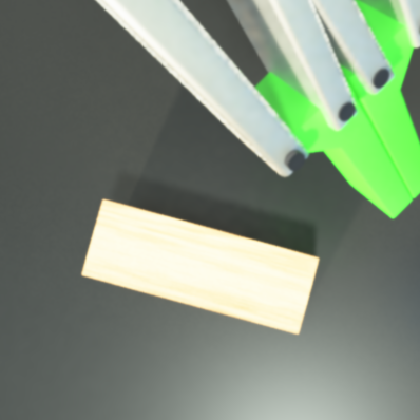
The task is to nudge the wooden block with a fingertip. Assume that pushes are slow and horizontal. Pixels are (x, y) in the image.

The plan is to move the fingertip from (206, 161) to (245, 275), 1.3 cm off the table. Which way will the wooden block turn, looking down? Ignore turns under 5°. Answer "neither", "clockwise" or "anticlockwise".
clockwise
